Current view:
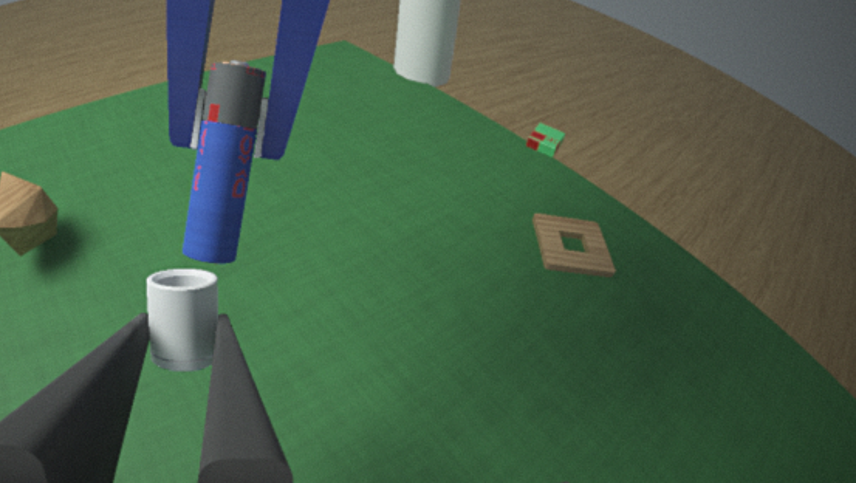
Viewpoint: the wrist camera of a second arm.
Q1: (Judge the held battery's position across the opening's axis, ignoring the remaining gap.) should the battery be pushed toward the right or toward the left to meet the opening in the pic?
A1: toward the left
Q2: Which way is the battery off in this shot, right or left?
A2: It's off to the right.
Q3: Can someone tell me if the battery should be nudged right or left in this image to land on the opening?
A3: It should be nudged left.
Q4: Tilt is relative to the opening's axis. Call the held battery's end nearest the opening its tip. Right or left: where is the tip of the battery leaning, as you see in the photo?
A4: left
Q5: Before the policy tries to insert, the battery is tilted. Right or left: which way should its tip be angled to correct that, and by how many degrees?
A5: Right, 9 degrees
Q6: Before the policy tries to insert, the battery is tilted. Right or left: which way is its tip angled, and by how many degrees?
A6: Left, 9 degrees
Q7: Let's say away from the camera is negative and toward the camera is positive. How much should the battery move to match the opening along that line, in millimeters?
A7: -9.8 mm
